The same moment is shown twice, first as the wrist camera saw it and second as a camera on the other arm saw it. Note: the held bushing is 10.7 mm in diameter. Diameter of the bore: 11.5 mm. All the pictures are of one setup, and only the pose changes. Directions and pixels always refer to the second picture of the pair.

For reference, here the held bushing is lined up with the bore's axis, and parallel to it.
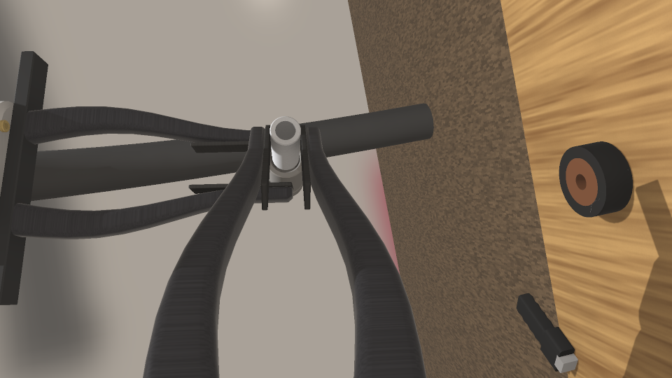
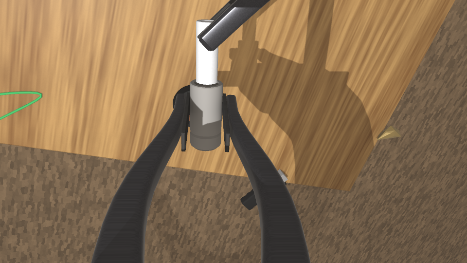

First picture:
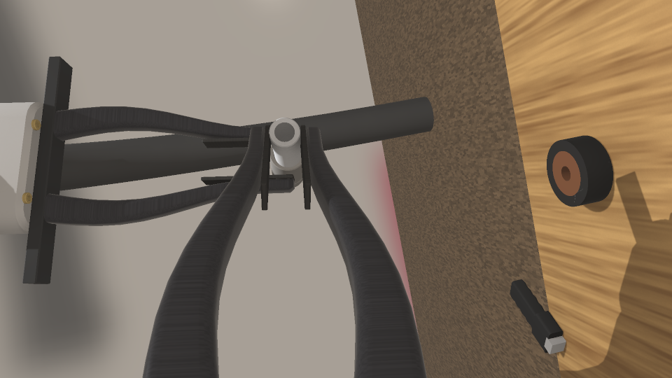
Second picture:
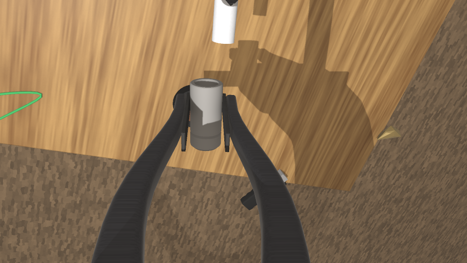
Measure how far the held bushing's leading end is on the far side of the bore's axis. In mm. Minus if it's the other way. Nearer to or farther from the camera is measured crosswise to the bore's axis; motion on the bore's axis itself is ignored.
0.5
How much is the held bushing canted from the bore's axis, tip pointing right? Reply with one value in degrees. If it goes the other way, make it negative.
-2
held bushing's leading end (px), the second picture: (223, 41)

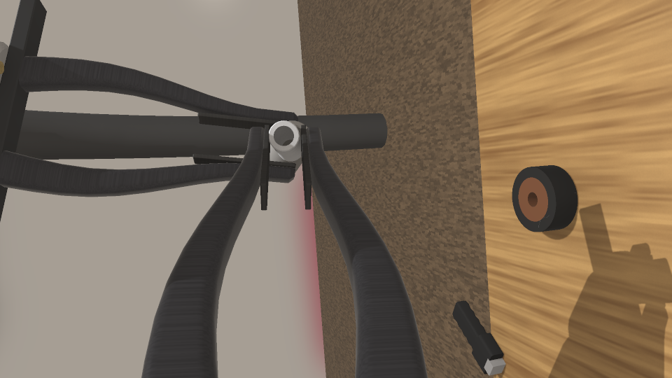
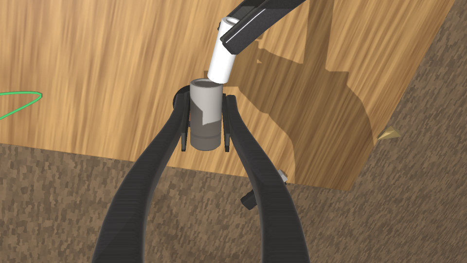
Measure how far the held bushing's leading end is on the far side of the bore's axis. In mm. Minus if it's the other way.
-1.8
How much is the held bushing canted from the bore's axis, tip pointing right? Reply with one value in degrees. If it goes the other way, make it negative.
-12
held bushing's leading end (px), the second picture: (217, 77)

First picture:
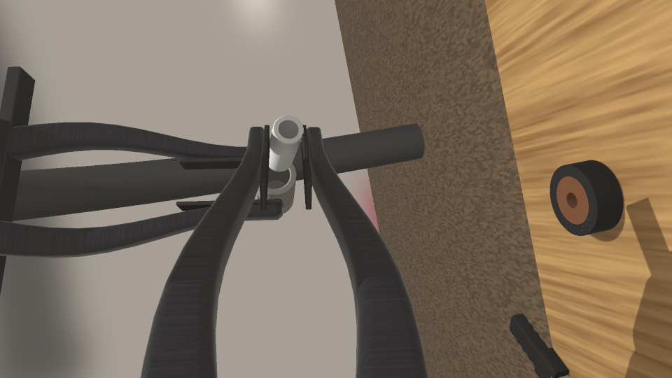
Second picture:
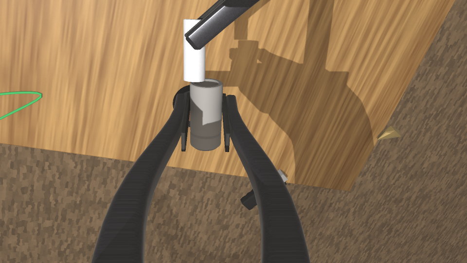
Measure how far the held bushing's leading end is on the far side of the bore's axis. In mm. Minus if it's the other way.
1.6
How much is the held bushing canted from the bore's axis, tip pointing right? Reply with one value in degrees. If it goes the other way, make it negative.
0
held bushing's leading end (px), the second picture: (194, 80)

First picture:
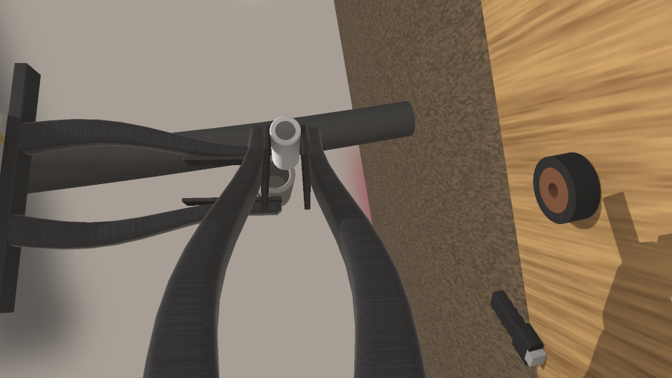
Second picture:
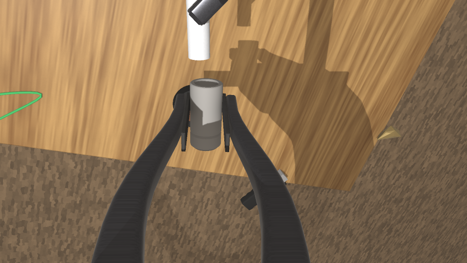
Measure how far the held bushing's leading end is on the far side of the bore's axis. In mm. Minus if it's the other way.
3.8
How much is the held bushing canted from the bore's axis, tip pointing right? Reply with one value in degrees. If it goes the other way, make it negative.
2
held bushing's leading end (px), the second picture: (199, 57)
